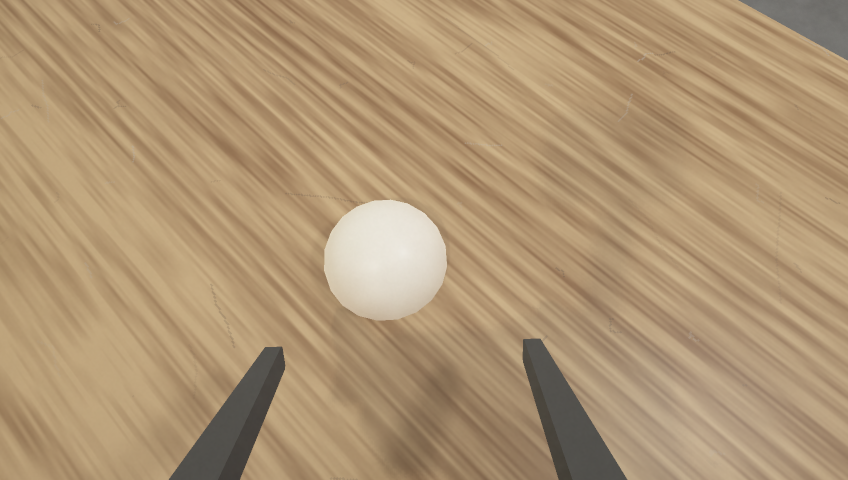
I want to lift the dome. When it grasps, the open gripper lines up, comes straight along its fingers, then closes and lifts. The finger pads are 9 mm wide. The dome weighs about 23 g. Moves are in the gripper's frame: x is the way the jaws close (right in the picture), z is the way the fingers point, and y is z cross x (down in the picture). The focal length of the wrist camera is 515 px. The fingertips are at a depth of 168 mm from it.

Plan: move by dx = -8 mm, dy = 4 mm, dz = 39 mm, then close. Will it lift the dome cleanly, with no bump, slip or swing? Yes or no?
No
